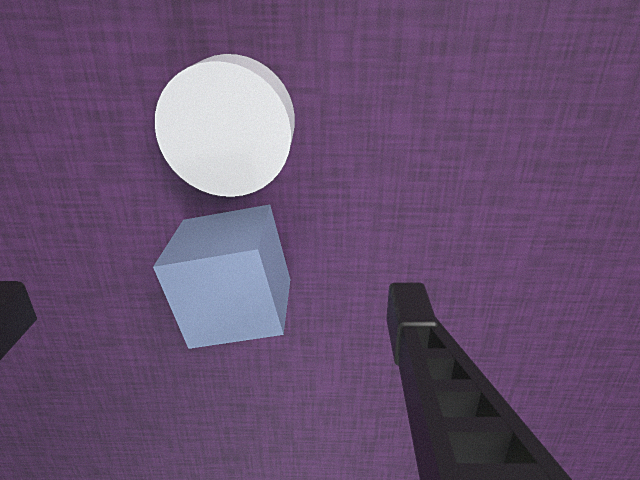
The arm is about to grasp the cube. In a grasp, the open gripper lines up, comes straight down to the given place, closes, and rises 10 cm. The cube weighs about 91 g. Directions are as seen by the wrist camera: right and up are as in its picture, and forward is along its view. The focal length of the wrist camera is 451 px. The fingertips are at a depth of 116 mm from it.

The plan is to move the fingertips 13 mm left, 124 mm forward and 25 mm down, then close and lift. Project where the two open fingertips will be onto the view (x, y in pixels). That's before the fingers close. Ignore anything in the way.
(156, 316) and (328, 317)

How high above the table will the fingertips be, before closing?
19 mm

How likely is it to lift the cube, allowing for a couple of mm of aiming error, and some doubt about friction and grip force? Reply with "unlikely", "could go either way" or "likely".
unlikely

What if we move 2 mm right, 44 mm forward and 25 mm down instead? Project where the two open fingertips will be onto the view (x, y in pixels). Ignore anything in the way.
(116, 353) and (375, 355)

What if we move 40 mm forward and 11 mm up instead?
(104, 254) and (369, 255)
